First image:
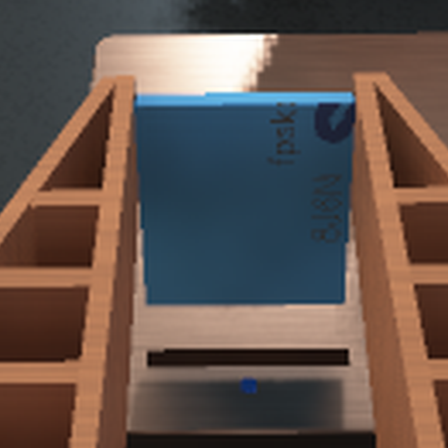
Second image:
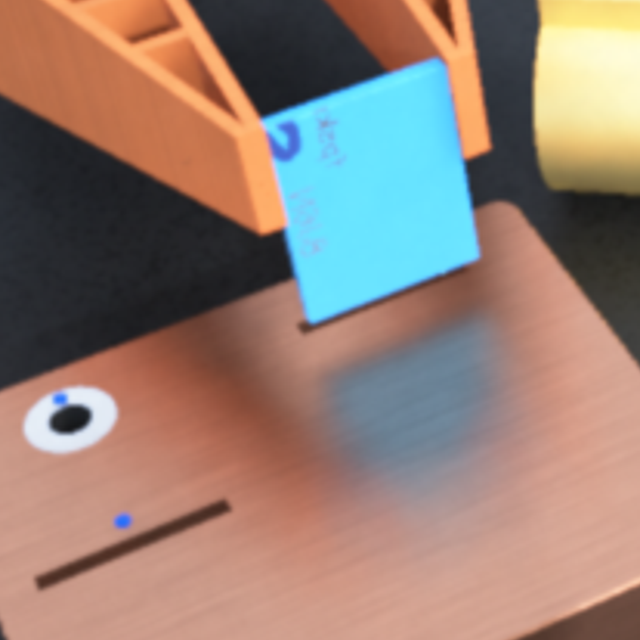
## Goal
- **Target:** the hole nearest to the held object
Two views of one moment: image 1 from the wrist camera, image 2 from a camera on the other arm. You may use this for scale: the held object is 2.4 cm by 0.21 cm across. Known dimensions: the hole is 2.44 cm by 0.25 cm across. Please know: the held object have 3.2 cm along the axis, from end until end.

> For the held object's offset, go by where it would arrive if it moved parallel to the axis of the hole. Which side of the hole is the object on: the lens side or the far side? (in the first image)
the far side
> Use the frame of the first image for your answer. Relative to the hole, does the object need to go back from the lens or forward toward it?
Forward toward the lens, 4 mm.
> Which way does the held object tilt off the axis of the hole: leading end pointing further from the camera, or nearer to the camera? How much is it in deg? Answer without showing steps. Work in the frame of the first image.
0°
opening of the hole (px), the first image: (248, 357)
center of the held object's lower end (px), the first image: (244, 299)
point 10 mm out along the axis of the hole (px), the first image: (248, 300)
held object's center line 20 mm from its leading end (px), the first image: (244, 178)
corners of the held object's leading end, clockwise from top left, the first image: (146, 293), (342, 292), (344, 305), (145, 307)
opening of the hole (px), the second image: (384, 296)
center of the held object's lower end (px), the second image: (393, 286)
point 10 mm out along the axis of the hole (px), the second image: (372, 240)
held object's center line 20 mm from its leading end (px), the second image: (368, 169)
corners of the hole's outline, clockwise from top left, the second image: (295, 324), (462, 258), (470, 269), (302, 335)
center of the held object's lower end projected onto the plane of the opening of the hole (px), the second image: (399, 314)
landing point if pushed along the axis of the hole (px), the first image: (244, 327)
